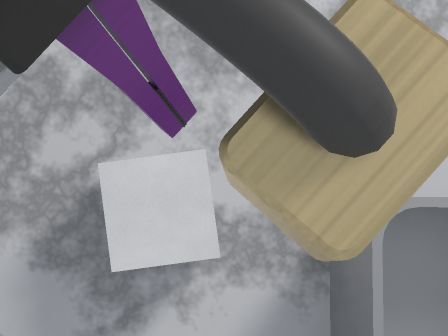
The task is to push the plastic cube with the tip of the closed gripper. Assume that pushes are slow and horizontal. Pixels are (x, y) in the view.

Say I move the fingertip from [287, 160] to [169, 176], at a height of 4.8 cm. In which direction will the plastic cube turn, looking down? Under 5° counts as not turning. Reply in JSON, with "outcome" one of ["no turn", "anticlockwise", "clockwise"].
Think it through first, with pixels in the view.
In the view, it goes mostly left.
The center of mass is at [158, 209].
The push's line passes above the center of mass.
Pushing left, above the center of mass, turns it counterclockwise.
Answer: {"outcome": "anticlockwise"}
